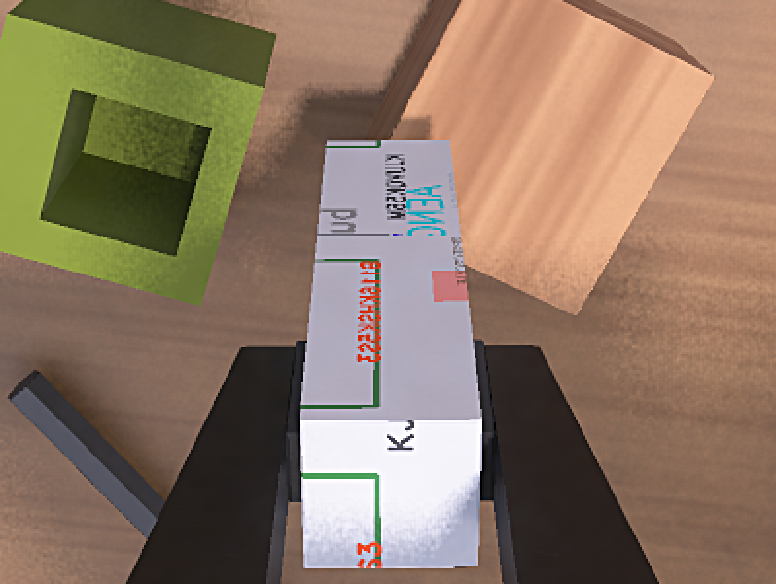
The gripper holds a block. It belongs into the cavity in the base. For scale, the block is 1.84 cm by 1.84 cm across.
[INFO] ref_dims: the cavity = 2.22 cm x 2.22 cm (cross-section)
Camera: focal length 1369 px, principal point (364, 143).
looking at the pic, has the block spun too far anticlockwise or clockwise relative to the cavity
anticlockwise
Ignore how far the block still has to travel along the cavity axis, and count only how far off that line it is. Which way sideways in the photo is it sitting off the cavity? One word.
right
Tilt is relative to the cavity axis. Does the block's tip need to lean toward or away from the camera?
It needs to lean away from the camera.
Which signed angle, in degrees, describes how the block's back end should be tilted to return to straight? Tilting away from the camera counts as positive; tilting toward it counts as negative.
-7°
